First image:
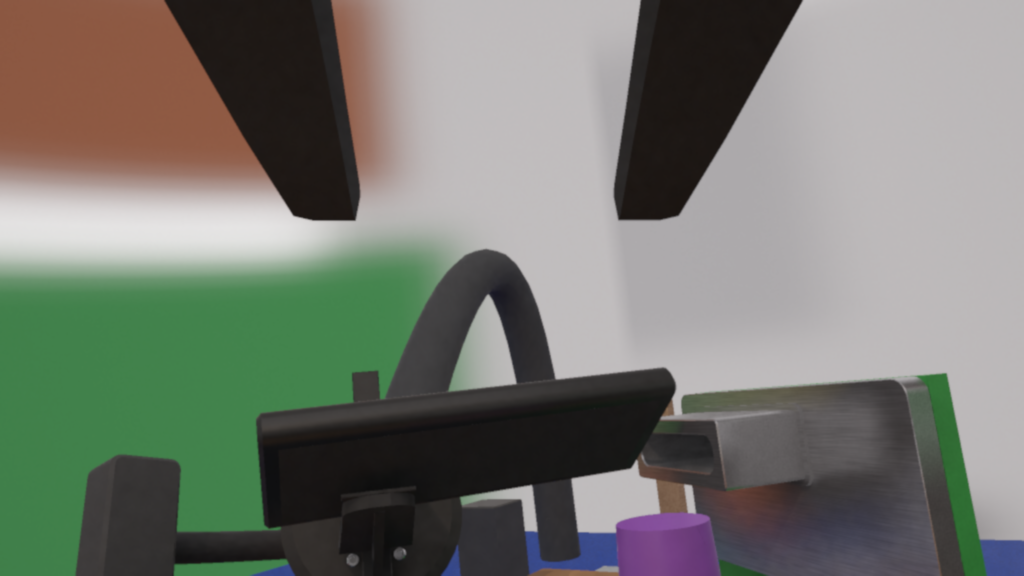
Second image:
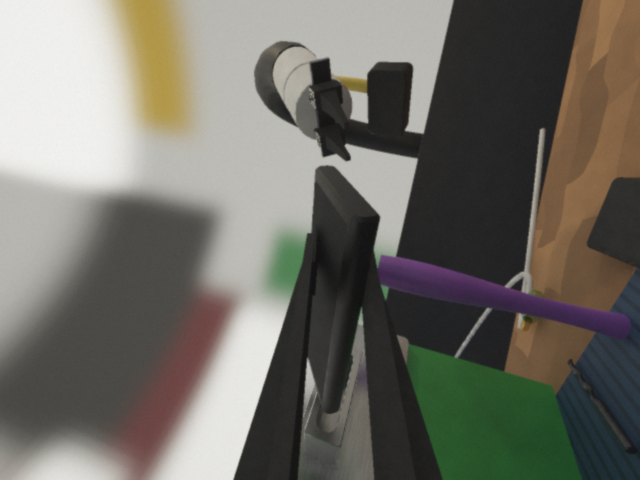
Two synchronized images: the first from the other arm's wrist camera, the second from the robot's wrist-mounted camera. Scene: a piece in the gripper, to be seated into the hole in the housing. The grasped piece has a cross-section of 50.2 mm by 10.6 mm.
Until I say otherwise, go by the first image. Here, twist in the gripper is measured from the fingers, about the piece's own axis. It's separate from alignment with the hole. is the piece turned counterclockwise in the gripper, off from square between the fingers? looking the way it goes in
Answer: yes
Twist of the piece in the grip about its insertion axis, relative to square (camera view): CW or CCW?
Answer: CCW
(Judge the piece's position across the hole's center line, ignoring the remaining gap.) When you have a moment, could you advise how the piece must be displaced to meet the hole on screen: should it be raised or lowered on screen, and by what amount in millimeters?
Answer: Lowered, 11 mm
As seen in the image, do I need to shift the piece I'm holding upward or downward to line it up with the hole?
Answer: downward
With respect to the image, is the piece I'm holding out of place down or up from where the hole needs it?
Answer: up
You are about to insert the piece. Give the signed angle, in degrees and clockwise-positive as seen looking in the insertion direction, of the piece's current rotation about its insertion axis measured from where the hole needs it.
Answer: -34°
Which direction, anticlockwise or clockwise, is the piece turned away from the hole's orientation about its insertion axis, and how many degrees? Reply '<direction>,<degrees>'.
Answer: anticlockwise,34
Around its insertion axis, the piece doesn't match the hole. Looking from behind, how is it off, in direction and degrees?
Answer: Counter-clockwise by 34°
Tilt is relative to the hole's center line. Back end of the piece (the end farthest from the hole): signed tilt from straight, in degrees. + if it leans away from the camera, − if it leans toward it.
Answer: -3°
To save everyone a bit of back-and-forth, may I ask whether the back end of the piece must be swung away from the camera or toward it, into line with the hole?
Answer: Away
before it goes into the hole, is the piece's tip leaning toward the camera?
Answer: no
